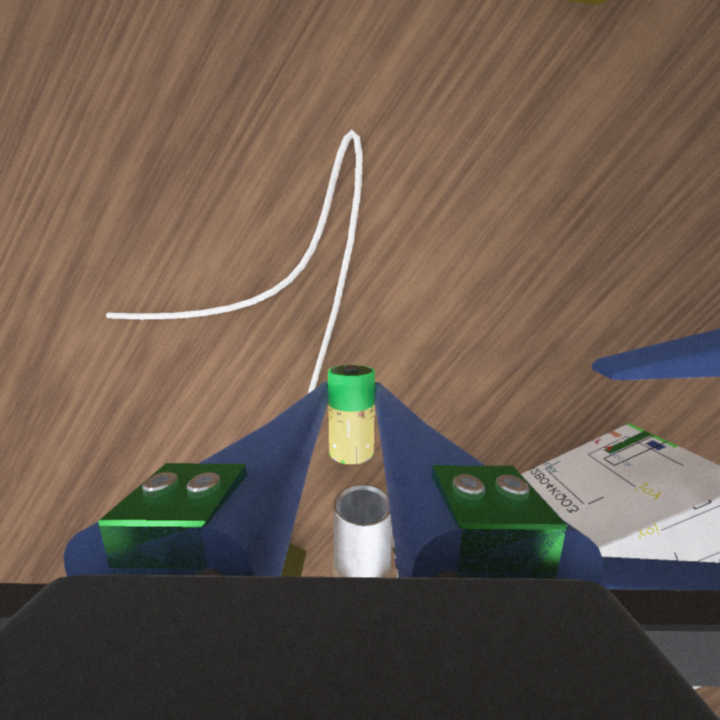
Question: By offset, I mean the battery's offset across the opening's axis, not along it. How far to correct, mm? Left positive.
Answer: -6.8 mm
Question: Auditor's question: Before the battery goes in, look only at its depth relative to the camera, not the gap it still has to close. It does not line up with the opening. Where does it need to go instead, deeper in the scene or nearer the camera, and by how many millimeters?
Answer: Nearer the camera, 10.1 mm
